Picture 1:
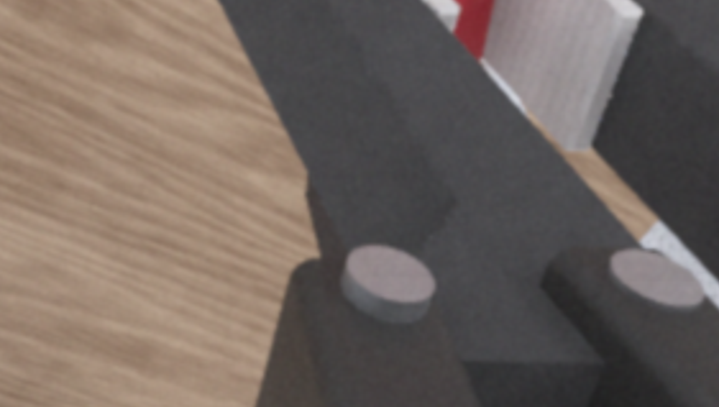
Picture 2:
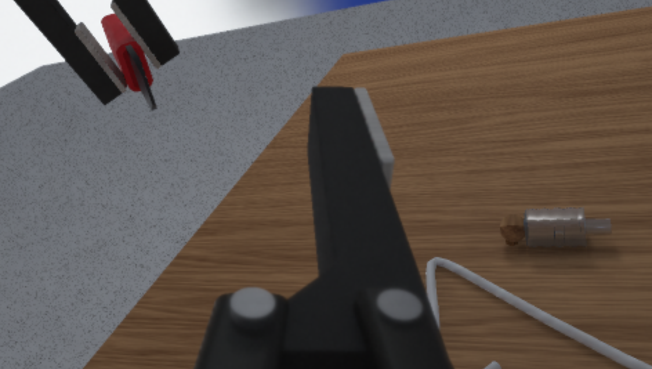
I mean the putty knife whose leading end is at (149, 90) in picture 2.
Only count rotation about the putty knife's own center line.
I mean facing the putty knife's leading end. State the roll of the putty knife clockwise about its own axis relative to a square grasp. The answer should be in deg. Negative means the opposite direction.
+18

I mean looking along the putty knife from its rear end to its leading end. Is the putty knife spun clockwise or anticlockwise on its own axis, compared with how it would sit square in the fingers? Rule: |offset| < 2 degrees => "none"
anticlockwise

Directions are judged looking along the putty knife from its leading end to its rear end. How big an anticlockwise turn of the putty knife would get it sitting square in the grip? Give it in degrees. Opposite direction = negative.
+18

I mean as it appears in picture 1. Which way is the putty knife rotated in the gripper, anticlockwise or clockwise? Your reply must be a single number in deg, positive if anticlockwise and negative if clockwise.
+18
